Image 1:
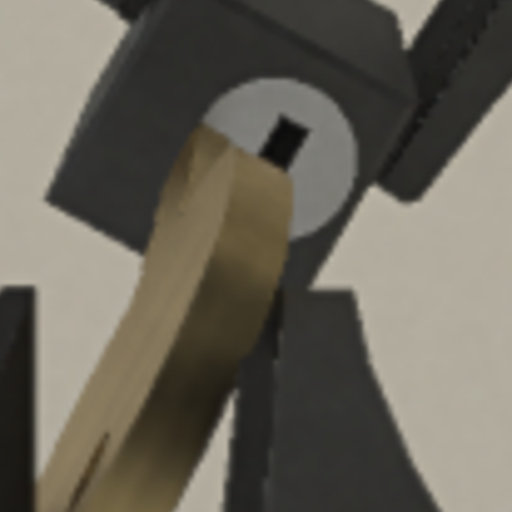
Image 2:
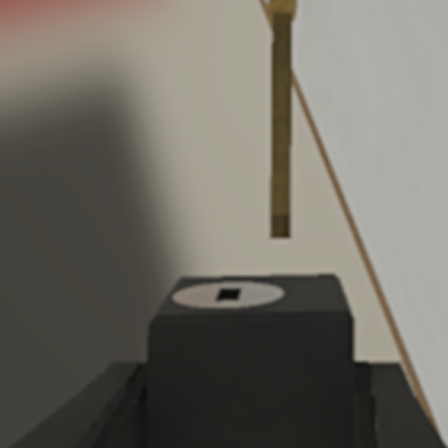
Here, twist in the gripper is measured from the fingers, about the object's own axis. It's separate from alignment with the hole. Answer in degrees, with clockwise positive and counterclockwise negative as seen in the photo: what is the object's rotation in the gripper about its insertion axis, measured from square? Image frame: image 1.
+29.0°

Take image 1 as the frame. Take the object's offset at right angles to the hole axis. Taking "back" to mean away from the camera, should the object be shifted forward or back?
back

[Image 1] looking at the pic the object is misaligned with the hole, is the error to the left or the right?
to the left

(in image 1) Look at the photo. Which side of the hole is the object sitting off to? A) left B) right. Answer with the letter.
A

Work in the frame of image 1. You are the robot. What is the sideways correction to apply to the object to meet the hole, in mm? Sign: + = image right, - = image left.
+5.6 mm
